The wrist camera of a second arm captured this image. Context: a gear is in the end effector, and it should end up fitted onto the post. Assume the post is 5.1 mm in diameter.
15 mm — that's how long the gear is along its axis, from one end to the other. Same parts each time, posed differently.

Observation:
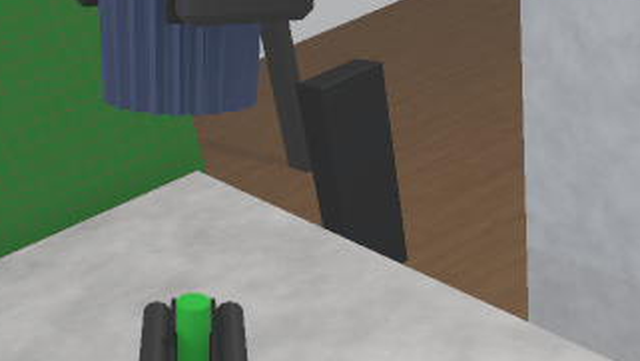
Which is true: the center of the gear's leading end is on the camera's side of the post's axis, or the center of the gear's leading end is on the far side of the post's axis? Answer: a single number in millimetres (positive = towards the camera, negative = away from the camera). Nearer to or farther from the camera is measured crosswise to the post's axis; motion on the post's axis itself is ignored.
-4.9

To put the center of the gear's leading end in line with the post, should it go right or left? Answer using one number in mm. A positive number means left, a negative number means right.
-1.7

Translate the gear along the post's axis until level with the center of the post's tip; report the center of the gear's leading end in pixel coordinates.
(182,285)

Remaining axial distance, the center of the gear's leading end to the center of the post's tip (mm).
28.2 mm

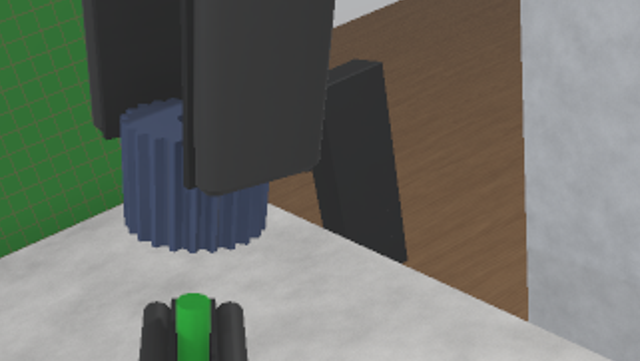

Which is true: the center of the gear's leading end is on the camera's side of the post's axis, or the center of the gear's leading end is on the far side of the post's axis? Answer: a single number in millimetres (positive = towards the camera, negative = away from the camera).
-2.8

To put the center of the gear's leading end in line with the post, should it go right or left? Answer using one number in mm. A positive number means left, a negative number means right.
0.3

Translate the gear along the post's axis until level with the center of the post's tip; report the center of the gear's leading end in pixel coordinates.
(195,292)

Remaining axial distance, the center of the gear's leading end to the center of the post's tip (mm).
11.7 mm

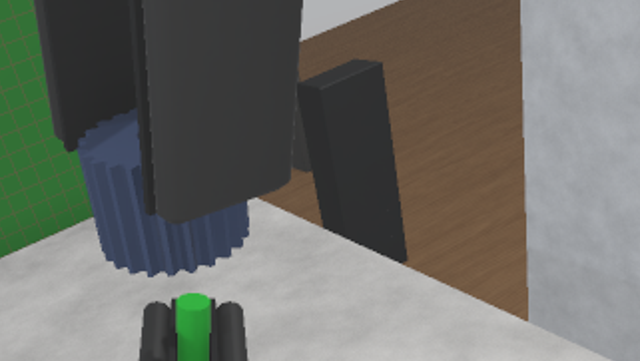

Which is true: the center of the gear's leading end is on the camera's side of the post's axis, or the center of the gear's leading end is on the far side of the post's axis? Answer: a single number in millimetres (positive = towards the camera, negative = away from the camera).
3.1

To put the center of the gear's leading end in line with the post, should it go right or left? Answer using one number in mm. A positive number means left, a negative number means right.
-2.5

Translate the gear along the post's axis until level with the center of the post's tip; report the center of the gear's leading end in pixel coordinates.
(176,312)

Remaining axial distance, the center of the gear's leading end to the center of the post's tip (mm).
12.4 mm

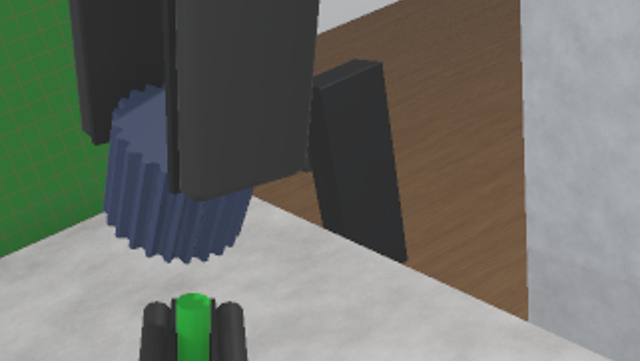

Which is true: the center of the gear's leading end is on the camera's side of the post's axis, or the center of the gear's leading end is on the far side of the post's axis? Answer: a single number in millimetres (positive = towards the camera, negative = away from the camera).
-4.7

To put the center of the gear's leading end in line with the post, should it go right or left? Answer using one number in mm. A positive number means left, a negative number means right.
-2.9

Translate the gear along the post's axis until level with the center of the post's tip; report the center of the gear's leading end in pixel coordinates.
(174,285)

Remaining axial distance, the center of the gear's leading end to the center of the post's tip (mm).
12.1 mm

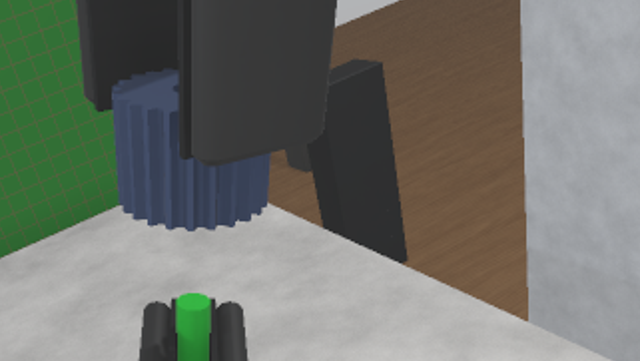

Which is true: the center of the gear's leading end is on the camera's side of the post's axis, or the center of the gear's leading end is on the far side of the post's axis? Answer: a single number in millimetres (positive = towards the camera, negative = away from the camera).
0.0

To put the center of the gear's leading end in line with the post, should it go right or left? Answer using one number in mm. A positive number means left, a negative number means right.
0.0

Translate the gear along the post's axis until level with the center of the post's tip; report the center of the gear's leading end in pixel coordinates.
(193,301)

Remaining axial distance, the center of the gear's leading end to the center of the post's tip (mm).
16.4 mm
